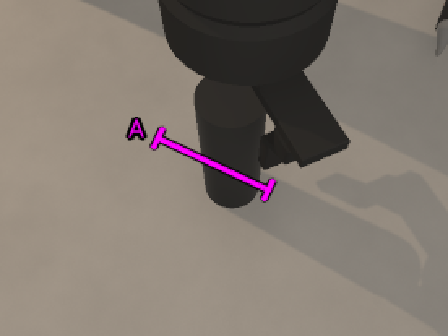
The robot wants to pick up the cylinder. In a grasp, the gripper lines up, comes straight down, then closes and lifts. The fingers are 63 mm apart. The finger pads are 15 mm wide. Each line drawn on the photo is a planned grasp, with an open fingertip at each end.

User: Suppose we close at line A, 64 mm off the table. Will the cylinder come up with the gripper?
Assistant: No.
